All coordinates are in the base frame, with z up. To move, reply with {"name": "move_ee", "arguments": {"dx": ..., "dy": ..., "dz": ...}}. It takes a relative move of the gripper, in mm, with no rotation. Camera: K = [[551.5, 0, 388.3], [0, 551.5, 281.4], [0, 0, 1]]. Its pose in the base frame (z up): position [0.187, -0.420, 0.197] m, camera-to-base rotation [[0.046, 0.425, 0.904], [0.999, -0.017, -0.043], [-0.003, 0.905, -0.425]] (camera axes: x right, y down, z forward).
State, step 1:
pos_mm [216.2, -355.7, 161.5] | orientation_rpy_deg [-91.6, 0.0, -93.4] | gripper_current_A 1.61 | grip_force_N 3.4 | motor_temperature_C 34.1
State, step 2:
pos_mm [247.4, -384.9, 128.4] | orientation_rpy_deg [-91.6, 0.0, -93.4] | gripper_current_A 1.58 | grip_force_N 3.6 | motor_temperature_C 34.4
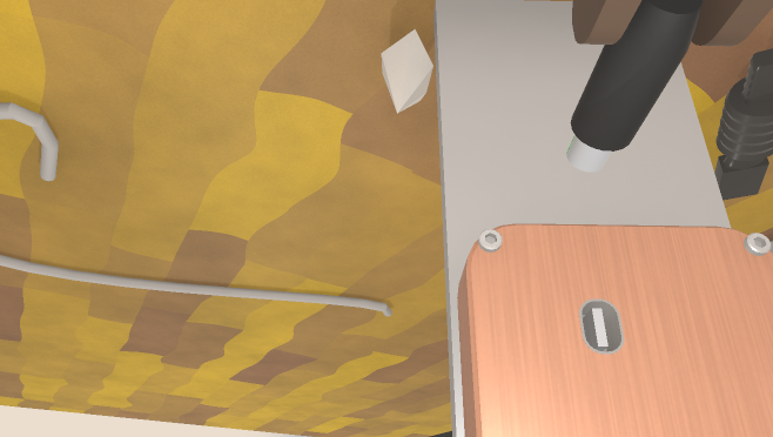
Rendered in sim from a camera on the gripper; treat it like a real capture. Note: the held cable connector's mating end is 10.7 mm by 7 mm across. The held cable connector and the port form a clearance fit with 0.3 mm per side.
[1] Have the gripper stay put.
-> {"name": "move_ee", "arguments": {"dx": 0.0, "dy": 0.0, "dz": 0.0}}
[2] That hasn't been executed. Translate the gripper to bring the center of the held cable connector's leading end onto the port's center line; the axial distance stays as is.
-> {"name": "move_ee", "arguments": {"dx": 0.5, "dy": 7.8, "dz": 25.1}}
